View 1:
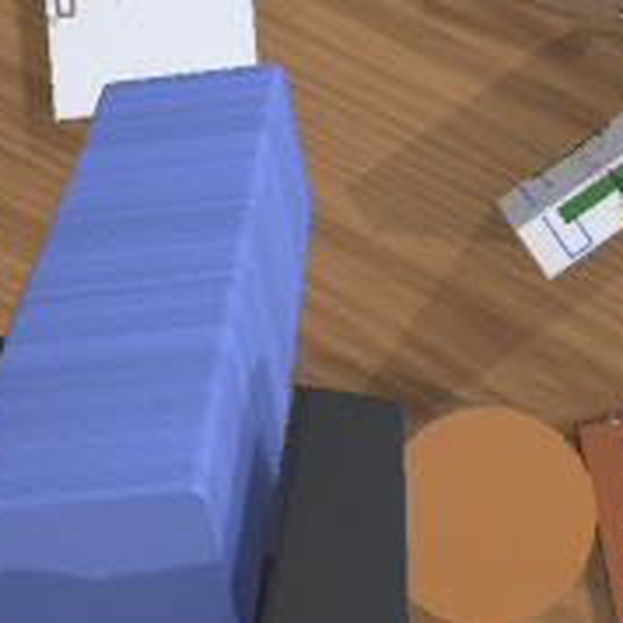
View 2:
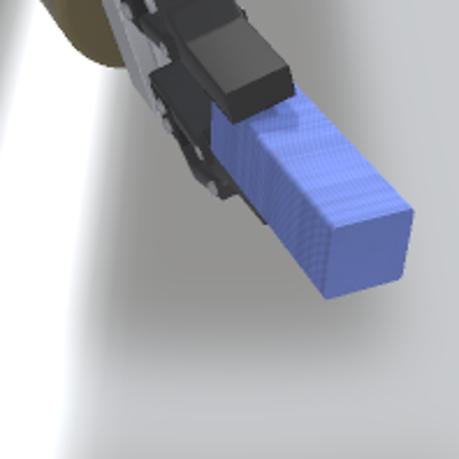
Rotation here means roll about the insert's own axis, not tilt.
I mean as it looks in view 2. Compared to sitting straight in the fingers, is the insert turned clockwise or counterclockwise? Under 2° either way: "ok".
Clockwise
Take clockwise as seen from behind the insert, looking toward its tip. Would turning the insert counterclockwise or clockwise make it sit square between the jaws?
Clockwise
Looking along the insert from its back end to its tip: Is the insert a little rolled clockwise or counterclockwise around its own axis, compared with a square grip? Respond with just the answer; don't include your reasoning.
Counterclockwise
